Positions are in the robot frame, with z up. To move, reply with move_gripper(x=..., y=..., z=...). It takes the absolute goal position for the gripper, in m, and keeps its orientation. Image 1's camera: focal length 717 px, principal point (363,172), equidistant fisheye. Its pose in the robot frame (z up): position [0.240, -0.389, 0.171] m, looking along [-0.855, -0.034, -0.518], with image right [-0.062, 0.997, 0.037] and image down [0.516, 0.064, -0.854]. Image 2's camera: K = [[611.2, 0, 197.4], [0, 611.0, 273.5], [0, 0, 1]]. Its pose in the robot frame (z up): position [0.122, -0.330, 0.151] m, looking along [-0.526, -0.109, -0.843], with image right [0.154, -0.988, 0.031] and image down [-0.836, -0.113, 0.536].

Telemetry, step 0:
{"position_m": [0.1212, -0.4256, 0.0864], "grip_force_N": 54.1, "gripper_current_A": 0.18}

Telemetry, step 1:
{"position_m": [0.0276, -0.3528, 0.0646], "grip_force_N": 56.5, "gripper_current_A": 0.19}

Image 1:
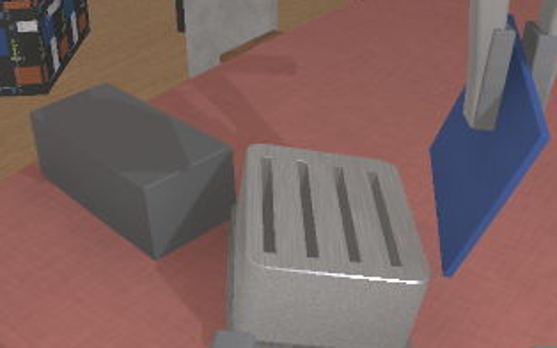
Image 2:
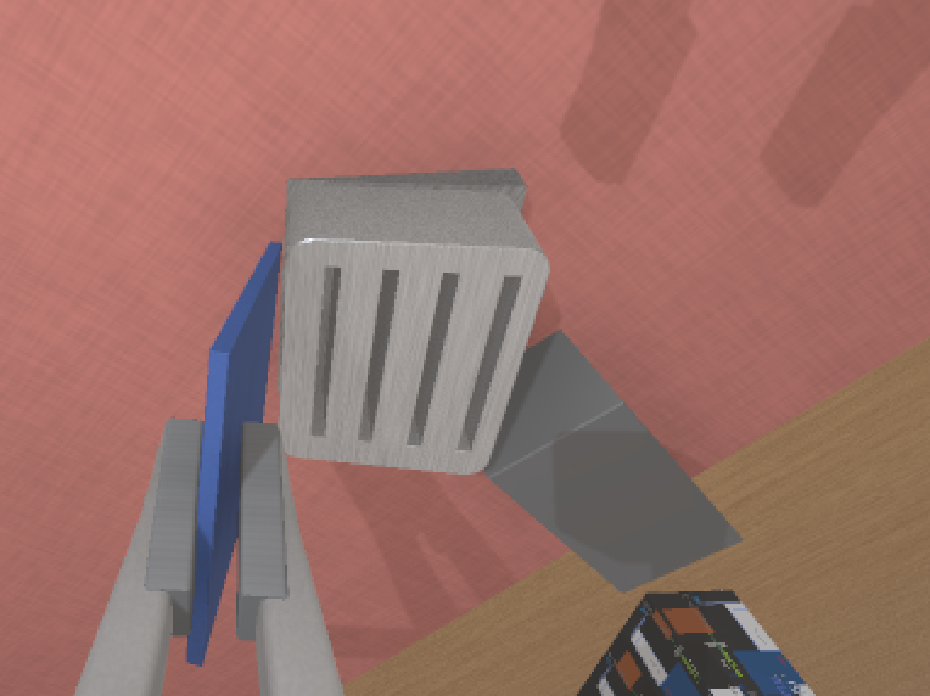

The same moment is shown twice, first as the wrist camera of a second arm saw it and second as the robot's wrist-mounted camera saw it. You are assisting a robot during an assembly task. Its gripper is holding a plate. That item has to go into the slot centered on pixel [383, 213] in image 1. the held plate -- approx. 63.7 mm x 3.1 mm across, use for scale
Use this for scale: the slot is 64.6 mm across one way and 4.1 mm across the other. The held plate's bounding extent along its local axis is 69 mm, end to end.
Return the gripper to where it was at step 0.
move_gripper(x=0.1212, y=-0.4256, z=0.0864)
